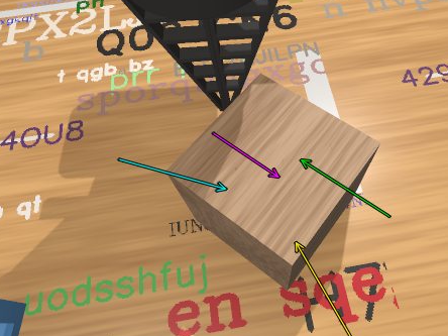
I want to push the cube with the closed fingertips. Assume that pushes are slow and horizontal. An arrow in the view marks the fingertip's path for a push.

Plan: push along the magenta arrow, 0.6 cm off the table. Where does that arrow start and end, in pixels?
From [213, 133] to [278, 176]

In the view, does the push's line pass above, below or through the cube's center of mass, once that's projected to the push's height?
Above it

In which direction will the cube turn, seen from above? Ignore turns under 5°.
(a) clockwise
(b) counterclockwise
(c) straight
a
